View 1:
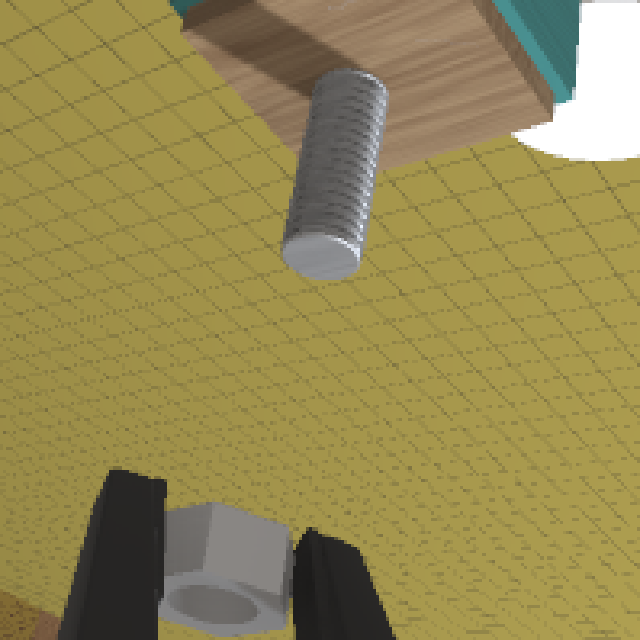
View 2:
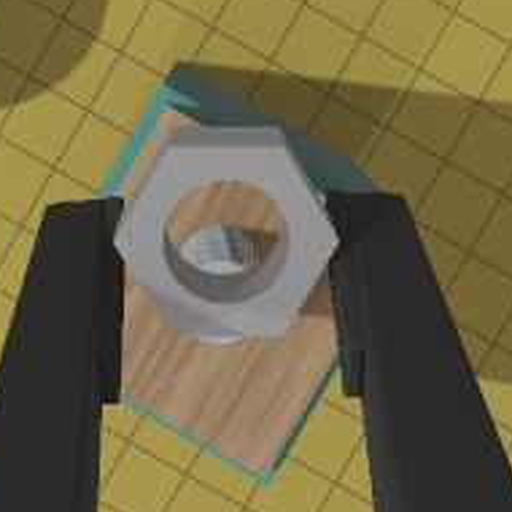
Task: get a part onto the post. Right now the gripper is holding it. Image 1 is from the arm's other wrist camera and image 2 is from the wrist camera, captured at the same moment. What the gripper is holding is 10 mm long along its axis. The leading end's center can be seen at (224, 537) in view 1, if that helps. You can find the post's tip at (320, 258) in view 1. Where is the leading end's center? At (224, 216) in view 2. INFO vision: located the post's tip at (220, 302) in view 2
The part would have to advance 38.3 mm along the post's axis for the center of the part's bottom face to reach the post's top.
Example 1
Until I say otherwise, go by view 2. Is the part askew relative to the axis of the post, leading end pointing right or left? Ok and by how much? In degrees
left, 0.3 degrees
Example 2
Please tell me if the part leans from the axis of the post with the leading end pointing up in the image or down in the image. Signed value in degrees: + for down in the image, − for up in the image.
-6.7
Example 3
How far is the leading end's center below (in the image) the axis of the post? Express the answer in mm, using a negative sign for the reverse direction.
-17
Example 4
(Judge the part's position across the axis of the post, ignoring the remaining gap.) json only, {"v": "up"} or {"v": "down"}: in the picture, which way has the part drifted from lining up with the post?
{"v": "up"}
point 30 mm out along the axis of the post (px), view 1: (285, 448)
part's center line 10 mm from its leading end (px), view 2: (226, 241)
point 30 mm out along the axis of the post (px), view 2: (222, 355)
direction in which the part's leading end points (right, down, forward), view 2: [0.00, -0.13, 0.99]
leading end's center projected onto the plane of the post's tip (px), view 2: (221, 175)
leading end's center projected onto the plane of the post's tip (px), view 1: (271, 306)
